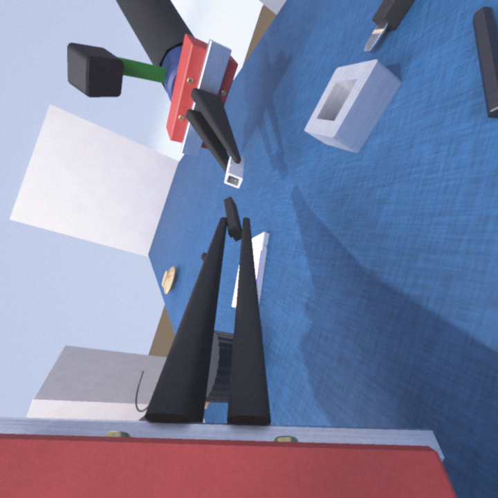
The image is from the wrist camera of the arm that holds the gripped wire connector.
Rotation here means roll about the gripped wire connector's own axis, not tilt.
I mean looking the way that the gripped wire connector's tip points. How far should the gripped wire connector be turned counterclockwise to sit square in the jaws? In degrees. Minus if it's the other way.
-25

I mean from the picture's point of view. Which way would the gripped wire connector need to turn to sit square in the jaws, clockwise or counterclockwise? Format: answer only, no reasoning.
clockwise

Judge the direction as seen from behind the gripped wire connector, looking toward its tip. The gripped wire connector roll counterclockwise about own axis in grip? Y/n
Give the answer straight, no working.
yes

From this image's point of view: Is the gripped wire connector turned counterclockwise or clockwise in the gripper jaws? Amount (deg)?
counterclockwise, 25°
